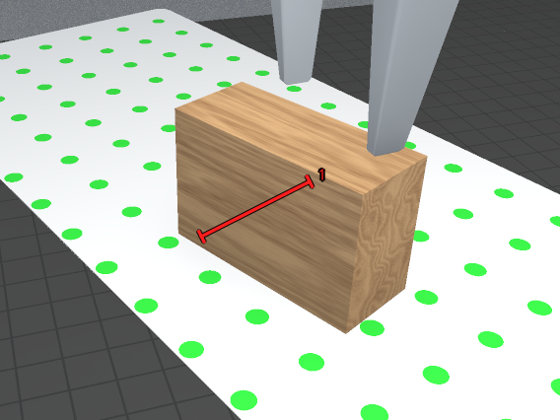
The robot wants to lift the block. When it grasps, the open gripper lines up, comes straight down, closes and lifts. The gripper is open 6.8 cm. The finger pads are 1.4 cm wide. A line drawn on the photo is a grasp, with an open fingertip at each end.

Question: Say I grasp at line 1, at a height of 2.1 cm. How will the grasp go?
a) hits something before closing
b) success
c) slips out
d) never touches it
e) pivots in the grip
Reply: b
